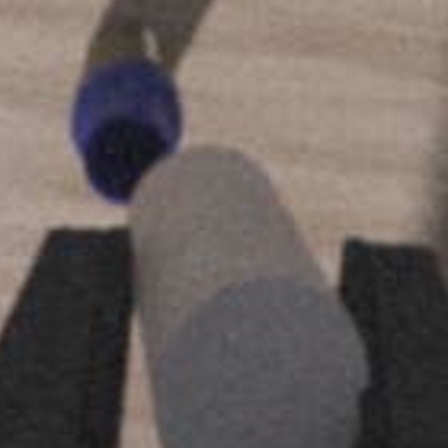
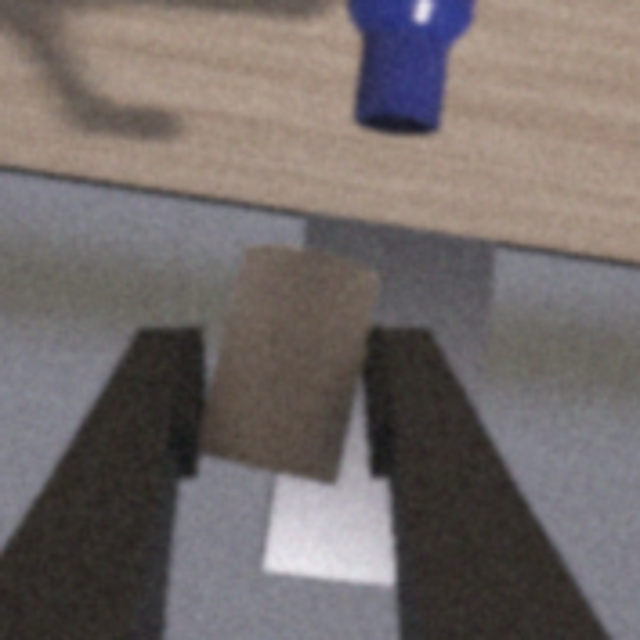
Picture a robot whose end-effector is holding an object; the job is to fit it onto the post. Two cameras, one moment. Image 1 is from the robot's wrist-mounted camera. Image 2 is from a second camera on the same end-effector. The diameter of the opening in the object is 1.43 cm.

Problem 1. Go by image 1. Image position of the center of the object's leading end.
(204, 225)
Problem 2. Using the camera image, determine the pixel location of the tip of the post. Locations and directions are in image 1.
(127, 159)
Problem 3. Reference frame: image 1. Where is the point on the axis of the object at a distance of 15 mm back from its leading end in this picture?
(231, 303)
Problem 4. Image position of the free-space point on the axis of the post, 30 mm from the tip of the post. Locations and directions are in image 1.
(127, 260)
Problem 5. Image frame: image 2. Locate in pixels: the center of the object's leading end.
(312, 264)
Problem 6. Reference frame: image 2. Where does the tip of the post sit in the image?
(396, 125)
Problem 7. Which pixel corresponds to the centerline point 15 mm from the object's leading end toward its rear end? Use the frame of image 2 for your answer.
(287, 375)
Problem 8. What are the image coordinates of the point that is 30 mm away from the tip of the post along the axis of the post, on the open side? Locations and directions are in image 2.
(370, 341)
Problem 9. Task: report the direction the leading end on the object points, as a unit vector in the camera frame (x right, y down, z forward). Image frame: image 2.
[0.22, -0.94, 0.27]
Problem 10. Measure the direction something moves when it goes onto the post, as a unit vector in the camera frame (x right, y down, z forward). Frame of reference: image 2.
[0.14, -0.97, 0.20]
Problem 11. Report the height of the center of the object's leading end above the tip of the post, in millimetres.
21
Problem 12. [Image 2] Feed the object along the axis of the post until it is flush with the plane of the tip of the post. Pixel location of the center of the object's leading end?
(332, 116)
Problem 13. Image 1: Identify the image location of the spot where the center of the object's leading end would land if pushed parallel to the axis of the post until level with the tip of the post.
(190, 160)
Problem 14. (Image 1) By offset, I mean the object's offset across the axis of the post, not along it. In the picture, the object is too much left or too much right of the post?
Too much right
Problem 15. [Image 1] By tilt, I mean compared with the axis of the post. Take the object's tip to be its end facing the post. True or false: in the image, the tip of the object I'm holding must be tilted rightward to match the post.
True
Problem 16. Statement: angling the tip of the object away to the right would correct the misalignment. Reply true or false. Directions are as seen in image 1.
true
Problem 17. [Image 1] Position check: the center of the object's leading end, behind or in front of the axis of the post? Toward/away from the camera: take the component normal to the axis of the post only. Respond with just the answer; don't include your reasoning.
Behind
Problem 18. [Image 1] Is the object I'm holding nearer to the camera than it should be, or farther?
It's farther than it should be.
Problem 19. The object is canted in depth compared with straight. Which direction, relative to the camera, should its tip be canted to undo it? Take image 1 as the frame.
Away from the camera
